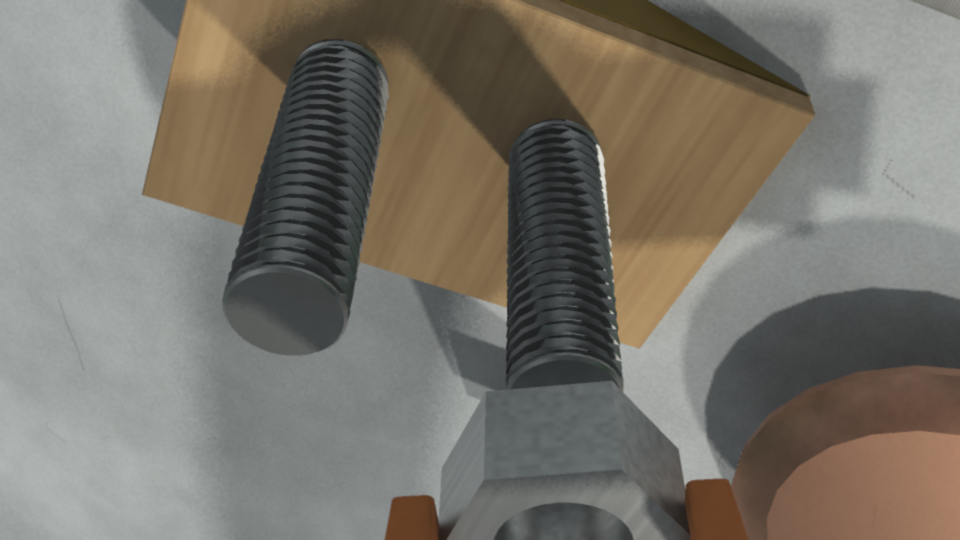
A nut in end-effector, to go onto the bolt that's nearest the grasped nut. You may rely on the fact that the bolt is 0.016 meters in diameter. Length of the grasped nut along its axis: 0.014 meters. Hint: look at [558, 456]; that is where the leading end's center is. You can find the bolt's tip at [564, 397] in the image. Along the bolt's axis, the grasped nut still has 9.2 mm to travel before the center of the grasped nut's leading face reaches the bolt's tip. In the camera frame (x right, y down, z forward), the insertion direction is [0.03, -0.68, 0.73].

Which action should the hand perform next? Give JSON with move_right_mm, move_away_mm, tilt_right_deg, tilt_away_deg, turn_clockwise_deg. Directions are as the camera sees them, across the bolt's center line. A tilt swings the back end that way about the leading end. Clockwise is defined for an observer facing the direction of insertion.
{"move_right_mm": 1.0, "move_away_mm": -0.5, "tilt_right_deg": -1, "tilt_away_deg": 4, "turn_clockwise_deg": 0}
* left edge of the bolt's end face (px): [509, 398]
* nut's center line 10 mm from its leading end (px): [561, 521]
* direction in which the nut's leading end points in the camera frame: [0.02, -0.63, 0.78]
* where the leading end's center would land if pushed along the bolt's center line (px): [557, 400]
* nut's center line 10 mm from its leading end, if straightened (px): [560, 525]
